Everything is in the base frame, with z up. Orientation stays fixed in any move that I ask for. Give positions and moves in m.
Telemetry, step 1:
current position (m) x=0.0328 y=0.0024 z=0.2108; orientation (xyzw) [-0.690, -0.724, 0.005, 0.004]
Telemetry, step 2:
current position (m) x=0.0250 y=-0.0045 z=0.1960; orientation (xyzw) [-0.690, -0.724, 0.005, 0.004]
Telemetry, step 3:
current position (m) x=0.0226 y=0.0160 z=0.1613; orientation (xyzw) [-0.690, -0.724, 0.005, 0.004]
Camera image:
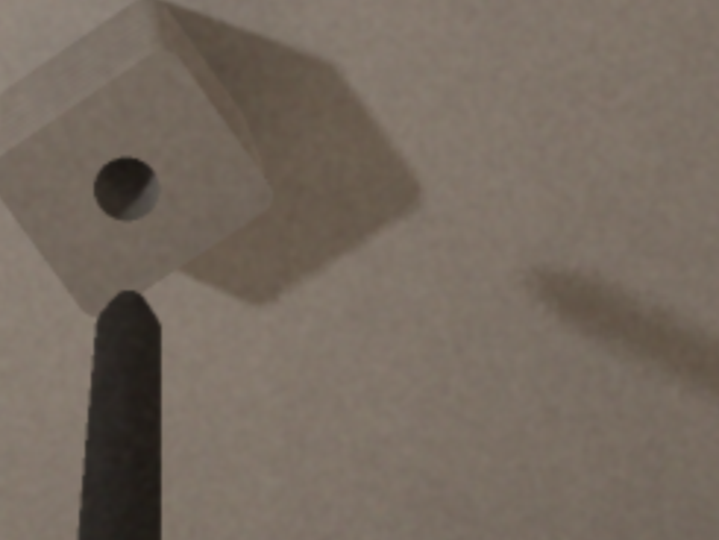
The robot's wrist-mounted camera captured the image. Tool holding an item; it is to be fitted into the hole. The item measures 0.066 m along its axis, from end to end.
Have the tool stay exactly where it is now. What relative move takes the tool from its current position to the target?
x=0.0000 y=0.0000 z=0.0000

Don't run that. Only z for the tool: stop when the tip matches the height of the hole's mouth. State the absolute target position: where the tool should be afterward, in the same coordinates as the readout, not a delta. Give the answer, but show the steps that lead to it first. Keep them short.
Now at x=0.0226 y=0.0160 z=0.1613
Move by x=0.0000 y=0.0000 z=-0.0336
x: 0.0226 + 0.0000 = 0.0226
y: 0.0160 + 0.0000 = 0.0160
z: 0.1613 - 0.0336 = 0.1277
Answer: x=0.0226 y=0.0160 z=0.1277

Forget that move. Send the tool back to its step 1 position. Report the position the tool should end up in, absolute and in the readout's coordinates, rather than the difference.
x=0.0328 y=0.0024 z=0.2108
